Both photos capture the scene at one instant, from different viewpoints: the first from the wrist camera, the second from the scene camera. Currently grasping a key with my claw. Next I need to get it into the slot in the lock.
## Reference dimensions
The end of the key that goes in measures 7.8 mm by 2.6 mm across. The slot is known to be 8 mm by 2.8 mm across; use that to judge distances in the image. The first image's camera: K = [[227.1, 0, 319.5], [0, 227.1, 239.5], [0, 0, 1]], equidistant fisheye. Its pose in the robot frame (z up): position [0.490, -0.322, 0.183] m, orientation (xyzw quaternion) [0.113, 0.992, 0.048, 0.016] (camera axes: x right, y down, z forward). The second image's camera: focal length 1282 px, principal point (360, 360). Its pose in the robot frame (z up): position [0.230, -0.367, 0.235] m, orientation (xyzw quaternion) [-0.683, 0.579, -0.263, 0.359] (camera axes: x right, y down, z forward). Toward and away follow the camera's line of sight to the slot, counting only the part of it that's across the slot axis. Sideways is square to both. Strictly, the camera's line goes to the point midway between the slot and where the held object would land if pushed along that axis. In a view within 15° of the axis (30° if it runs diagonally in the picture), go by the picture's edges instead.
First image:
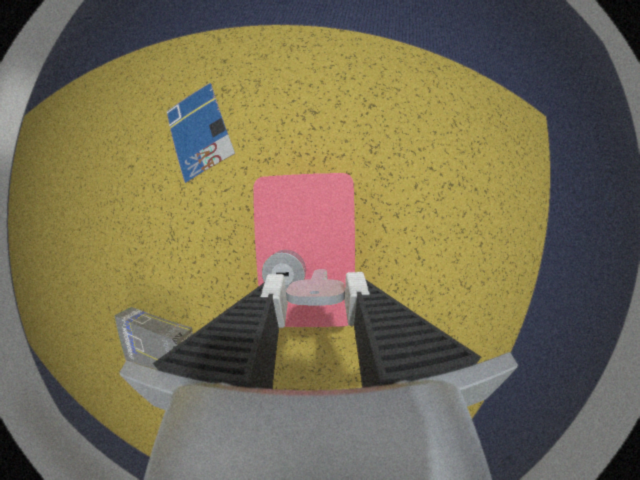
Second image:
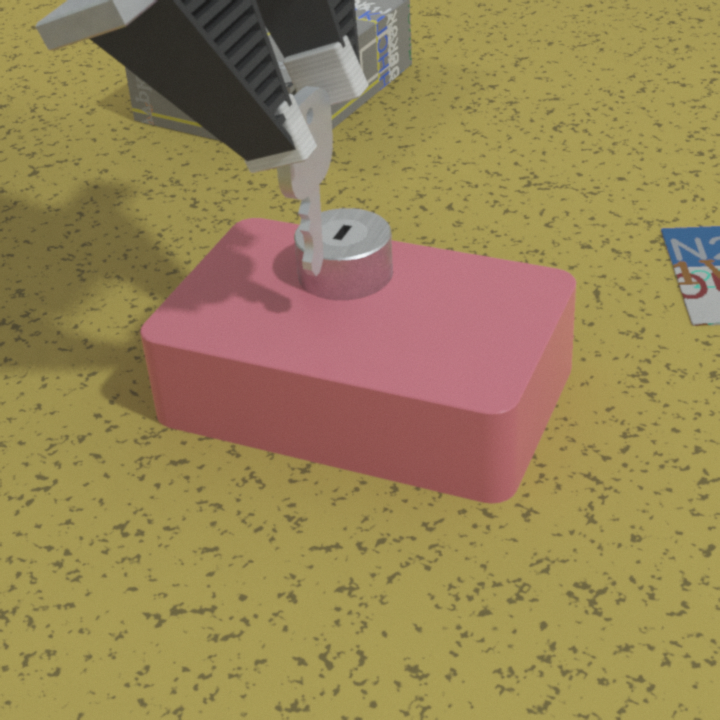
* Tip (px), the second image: (313, 273)
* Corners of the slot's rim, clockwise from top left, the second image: (343, 224), (352, 226), (341, 240), (331, 239)
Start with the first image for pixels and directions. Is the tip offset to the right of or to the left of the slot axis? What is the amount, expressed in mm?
21 mm right
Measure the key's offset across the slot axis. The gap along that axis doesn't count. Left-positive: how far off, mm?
-21 mm
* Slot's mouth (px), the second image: (342, 232)
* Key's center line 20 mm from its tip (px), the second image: (309, 204)
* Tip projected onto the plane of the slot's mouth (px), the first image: (321, 270)
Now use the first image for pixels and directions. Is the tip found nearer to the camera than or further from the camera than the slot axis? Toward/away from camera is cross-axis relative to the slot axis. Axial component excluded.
Nearer
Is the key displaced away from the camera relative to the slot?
No
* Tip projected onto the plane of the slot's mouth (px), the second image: (314, 280)
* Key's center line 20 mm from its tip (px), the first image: (319, 280)
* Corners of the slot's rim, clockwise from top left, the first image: (276, 272), (288, 272), (289, 276), (276, 276)
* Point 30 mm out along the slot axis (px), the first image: (271, 289)
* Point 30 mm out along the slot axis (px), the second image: (334, 133)
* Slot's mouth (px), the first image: (282, 274)
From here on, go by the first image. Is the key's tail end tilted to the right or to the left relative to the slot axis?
Left
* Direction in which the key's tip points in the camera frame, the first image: [0.07, -0.10, 0.99]
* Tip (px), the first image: (321, 271)
